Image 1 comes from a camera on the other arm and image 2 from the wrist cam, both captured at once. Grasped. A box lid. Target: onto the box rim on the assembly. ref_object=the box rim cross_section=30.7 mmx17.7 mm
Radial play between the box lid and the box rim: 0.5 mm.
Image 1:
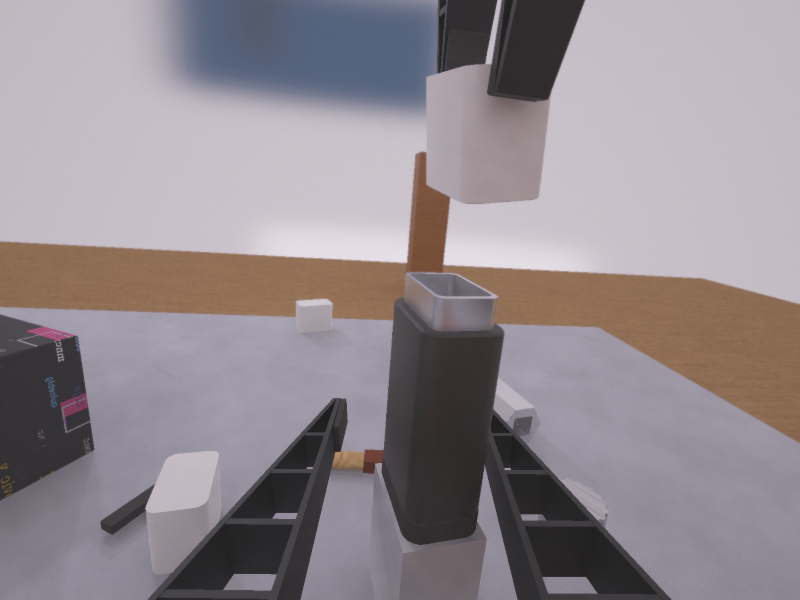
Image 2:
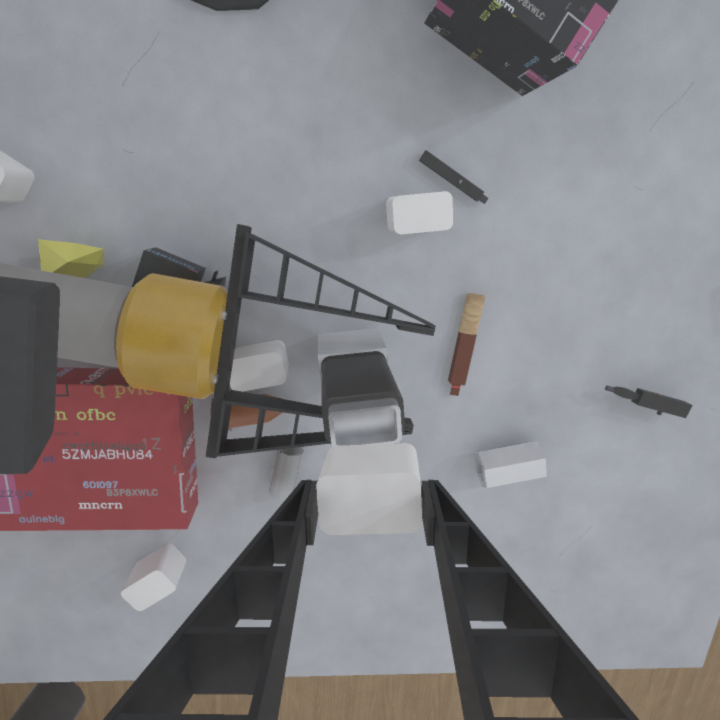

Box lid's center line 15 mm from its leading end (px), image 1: (480, 131)
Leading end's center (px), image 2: (372, 470)
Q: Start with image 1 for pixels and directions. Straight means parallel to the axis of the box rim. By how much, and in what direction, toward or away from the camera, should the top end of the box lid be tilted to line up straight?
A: 10° away from the camera
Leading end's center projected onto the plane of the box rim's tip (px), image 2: (366, 439)
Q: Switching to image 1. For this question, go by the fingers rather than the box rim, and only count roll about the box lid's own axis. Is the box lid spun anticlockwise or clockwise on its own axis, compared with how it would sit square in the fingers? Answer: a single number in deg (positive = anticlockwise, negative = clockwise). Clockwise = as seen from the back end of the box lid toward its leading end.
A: 3
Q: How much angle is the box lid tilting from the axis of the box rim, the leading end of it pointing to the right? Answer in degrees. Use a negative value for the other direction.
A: 4
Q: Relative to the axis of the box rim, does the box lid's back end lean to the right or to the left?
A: Left
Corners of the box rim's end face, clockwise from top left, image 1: (404, 272), (455, 273), (502, 298), (437, 298)
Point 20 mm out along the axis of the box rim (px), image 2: (370, 449)
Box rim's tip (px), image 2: (365, 427)
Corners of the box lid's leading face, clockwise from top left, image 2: (326, 445), (416, 442), (418, 494), (330, 497)
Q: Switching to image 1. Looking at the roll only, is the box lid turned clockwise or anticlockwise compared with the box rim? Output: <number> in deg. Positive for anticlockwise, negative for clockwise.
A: -1
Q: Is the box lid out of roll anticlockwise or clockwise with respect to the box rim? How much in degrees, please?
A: Clockwise, 1°
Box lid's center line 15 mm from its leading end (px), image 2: (371, 487)
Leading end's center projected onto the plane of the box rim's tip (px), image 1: (465, 284)
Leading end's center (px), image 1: (477, 190)
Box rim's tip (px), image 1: (448, 283)
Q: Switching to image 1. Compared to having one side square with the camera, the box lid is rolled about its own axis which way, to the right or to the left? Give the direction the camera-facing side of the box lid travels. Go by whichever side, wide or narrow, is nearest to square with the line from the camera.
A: Right
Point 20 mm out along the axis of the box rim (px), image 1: (455, 212)
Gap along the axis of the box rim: 26.3 mm
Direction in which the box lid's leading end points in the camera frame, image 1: [0.02, 0.91, 0.42]
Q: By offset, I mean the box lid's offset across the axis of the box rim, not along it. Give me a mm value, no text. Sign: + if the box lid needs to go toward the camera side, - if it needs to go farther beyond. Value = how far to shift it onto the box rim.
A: 2.2
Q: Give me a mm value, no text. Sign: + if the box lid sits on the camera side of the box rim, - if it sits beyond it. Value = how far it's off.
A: -2.2
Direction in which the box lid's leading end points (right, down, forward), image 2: [0.07, -0.17, 0.98]
